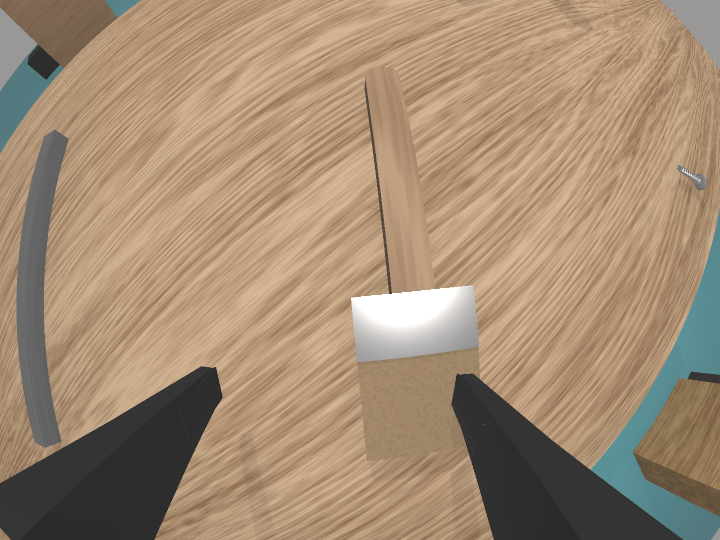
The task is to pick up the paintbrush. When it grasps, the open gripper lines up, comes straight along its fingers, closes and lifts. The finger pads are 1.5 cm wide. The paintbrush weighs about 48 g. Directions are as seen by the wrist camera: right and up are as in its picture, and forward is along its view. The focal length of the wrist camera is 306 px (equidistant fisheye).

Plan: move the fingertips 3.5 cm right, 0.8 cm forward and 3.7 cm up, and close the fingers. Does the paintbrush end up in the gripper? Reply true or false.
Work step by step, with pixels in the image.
Open fingertips: (305, 291) and (528, 291)
Their height above the table: 1.9 cm
Way in: clear.
Between the pads: nothing. They close 0.3 cm short of it.
Answer: false

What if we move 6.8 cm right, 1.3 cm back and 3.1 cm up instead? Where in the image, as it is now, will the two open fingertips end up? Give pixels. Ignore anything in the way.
(398, 314) and (614, 305)

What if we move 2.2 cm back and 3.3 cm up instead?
(184, 308) and (480, 314)

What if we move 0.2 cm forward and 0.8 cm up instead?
(219, 362) and (453, 368)

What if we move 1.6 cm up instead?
(216, 343) and (456, 348)

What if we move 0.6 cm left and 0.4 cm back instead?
(203, 384) and (442, 394)

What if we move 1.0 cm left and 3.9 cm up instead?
(191, 284) and (432, 288)

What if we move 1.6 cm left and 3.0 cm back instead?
(143, 404) and (429, 431)
